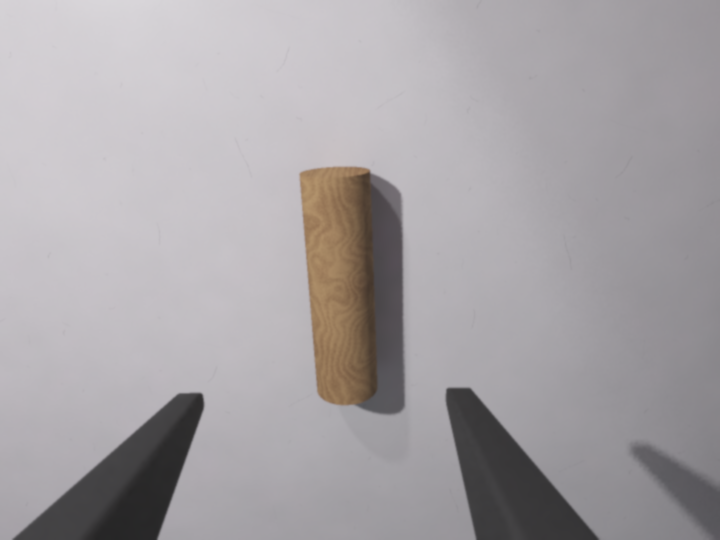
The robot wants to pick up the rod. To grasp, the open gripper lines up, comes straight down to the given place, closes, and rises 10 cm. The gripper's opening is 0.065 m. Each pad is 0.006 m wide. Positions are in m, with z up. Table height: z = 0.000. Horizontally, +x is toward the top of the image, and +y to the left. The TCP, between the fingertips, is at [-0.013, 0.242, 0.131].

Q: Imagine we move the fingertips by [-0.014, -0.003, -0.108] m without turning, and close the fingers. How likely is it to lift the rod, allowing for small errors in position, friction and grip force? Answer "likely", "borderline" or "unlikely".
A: borderline
